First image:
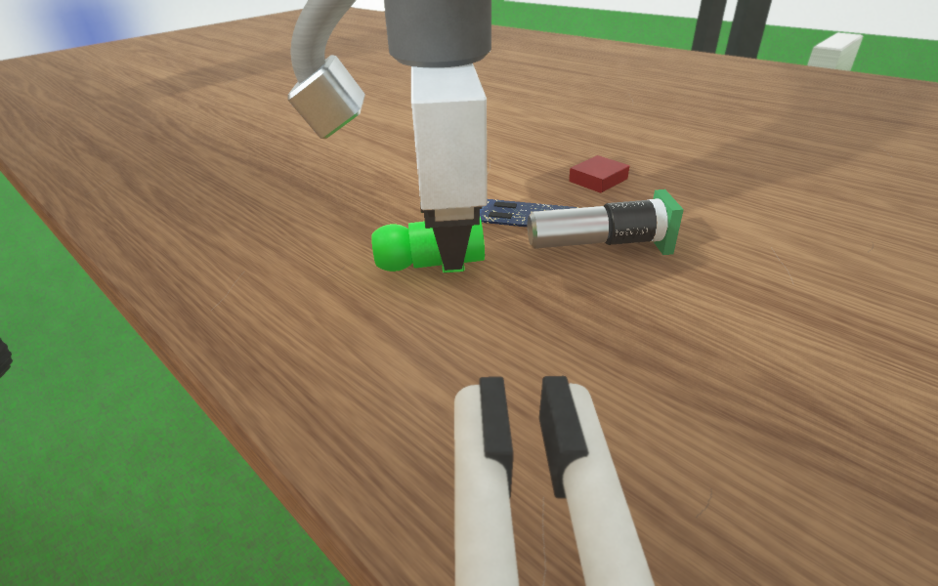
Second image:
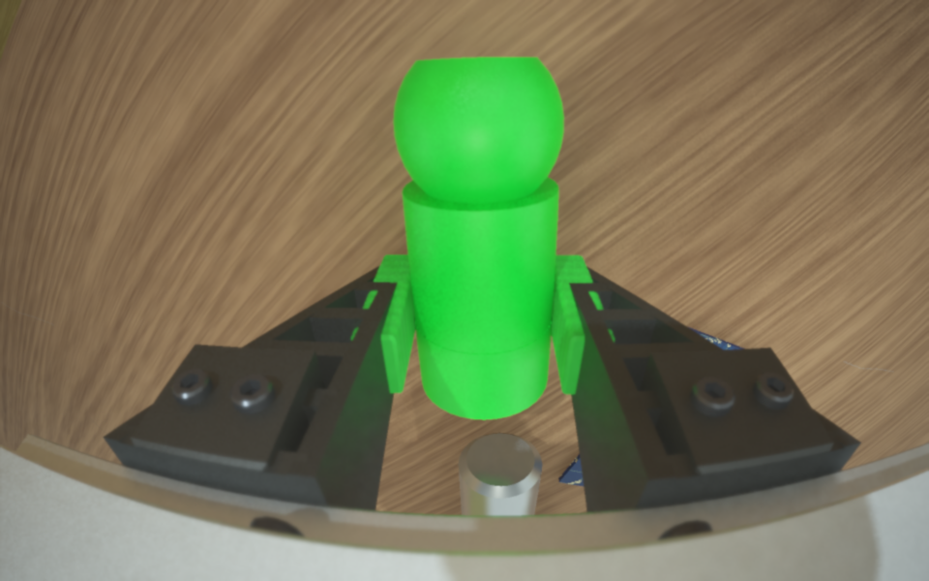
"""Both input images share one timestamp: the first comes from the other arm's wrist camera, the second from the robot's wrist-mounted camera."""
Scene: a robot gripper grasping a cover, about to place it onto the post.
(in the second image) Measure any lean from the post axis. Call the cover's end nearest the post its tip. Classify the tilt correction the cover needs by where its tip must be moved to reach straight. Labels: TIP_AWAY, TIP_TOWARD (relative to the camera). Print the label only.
TIP_AWAY
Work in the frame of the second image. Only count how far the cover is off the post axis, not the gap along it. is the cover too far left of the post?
yes
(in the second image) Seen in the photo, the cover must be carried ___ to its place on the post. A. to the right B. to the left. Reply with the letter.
A
